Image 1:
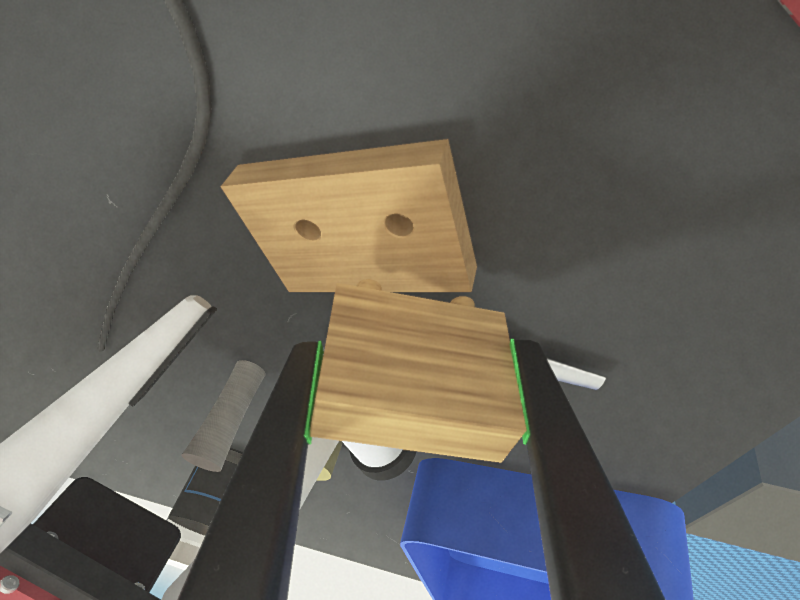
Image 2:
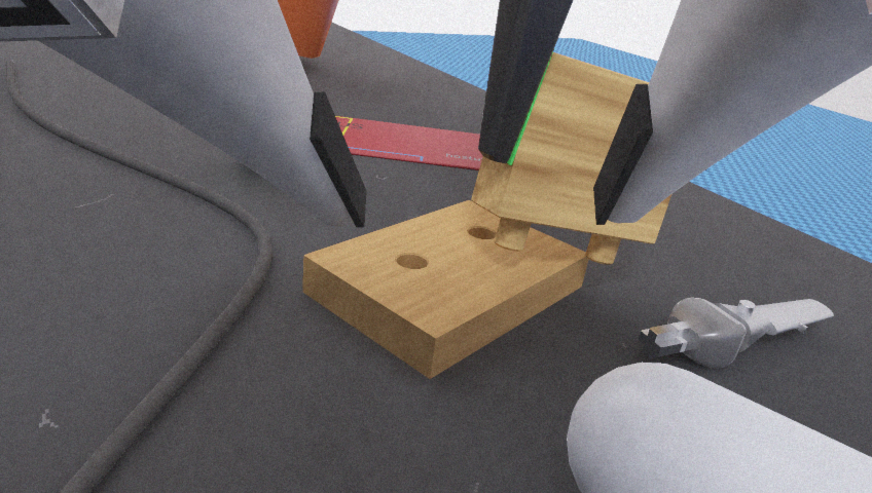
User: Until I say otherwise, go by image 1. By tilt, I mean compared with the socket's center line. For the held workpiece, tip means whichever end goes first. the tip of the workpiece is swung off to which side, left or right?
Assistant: left
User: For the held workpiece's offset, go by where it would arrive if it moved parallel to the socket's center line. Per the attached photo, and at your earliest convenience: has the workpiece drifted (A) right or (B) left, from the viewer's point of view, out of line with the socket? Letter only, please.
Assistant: A
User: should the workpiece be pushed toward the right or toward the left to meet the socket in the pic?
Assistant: toward the left
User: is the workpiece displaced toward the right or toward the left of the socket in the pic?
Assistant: toward the right
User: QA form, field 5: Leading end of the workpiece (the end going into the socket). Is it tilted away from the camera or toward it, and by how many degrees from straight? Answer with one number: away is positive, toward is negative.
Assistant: 10°
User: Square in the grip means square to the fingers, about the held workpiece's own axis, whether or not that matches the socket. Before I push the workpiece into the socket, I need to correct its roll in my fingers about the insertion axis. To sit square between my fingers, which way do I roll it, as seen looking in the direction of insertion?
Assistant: Counterclockwise
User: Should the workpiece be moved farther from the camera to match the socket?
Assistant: No
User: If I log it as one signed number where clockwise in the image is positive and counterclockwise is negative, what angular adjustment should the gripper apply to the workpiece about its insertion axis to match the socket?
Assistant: -28°
